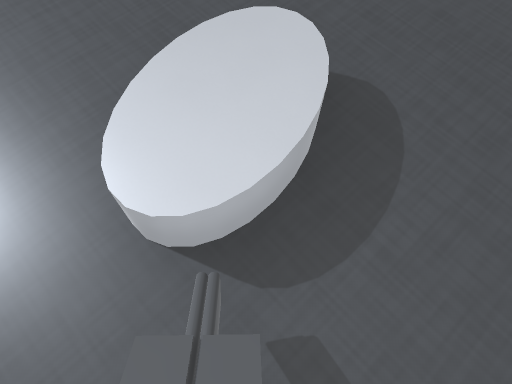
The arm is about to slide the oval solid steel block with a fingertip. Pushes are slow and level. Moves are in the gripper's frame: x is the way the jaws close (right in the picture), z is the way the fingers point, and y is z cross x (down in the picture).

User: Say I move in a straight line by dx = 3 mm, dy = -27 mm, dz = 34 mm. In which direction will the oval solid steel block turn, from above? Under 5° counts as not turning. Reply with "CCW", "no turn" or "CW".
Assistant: no turn

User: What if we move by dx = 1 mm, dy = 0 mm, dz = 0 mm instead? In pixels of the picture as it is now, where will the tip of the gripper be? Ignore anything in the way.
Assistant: (212, 288)
